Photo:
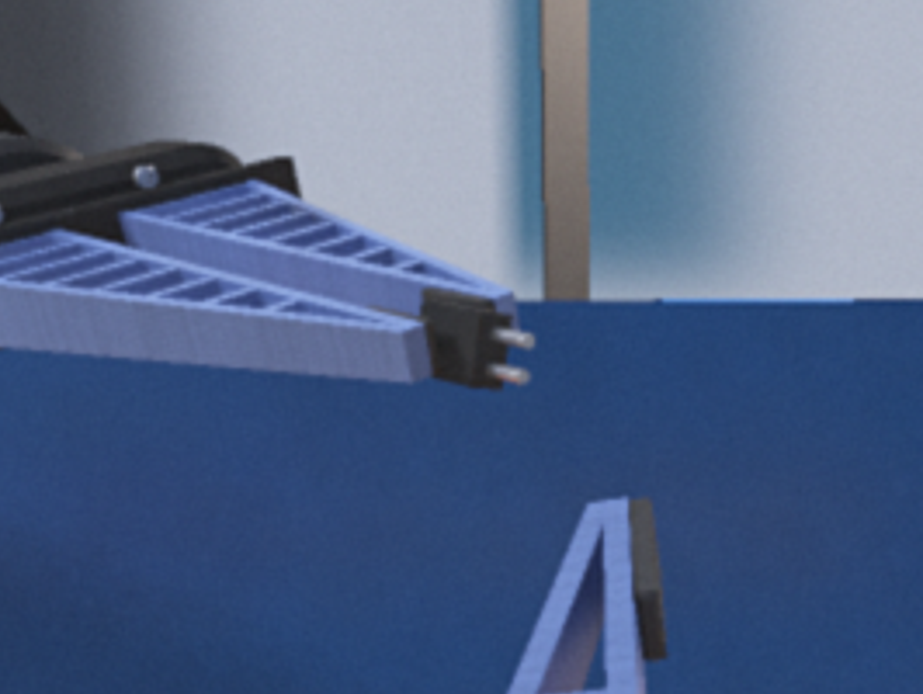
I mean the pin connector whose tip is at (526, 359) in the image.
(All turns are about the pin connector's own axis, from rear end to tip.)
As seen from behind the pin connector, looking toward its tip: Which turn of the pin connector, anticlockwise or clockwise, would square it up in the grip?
Clockwise
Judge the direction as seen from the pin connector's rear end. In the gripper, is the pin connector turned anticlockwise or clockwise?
Anticlockwise
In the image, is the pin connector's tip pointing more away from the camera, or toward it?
Toward
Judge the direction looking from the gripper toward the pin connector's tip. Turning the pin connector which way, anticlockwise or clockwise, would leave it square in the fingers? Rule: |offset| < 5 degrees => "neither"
Clockwise
